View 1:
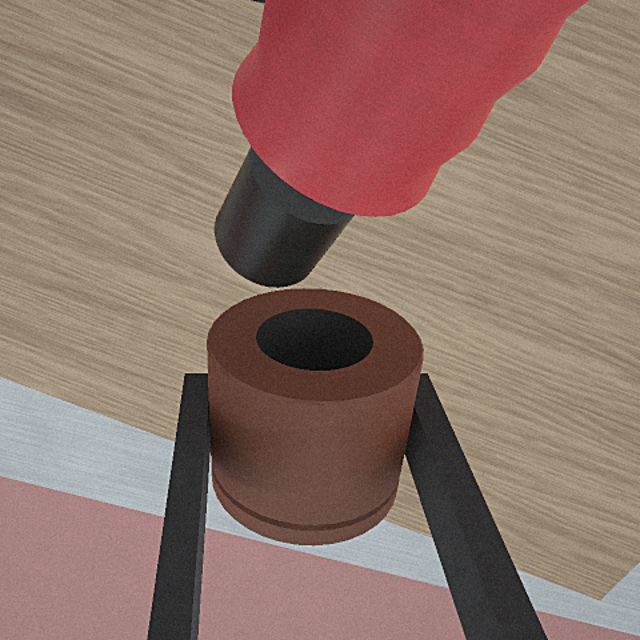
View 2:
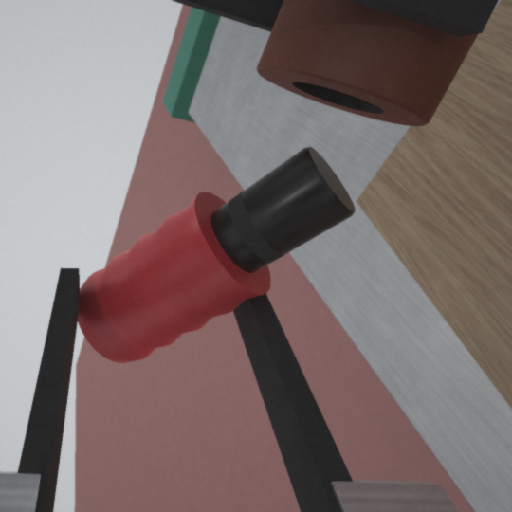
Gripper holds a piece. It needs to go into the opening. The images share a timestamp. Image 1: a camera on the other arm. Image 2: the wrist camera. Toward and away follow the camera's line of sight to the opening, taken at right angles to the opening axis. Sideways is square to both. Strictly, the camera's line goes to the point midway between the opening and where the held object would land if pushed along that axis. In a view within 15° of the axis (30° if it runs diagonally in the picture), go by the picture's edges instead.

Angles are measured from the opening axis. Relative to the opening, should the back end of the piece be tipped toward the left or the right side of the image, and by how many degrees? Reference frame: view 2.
Toward the right side, 32 degrees

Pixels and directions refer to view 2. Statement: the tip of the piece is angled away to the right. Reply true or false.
true

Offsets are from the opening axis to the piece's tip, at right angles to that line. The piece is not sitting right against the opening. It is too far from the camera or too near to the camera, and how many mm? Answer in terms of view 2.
Too near to the camera, by 6 mm.

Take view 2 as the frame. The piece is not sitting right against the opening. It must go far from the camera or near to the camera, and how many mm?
Far from the camera, by 6 mm.

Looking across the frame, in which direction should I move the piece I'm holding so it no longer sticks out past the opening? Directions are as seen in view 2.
To the left.

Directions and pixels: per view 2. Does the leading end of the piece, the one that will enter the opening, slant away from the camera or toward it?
toward

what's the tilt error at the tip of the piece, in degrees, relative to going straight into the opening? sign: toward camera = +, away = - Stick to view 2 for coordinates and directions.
+10°

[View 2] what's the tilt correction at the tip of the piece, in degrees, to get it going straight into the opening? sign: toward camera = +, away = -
-10°
